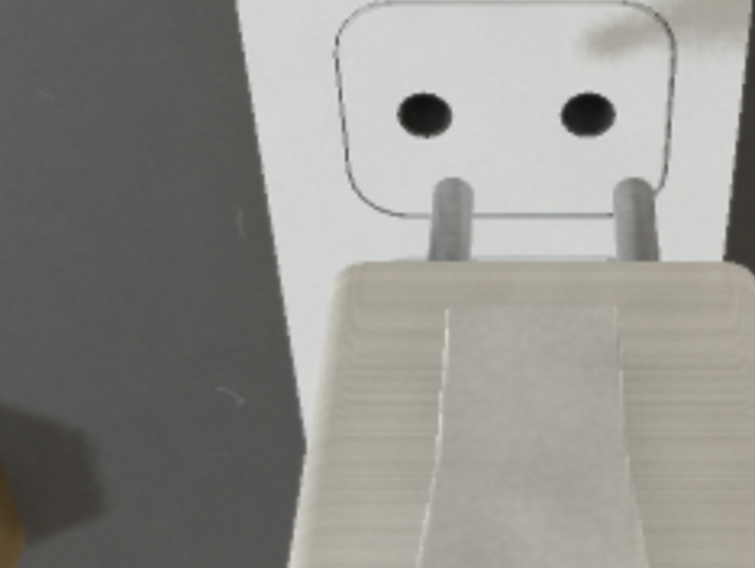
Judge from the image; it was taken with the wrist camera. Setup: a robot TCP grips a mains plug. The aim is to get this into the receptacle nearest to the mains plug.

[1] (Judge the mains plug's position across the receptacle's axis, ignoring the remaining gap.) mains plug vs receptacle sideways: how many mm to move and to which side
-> 4 mm, left
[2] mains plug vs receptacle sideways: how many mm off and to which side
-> 4 mm, right
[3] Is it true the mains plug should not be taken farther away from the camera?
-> No
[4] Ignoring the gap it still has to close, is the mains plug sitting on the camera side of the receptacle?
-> Yes
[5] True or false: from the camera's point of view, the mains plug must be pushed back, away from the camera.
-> True
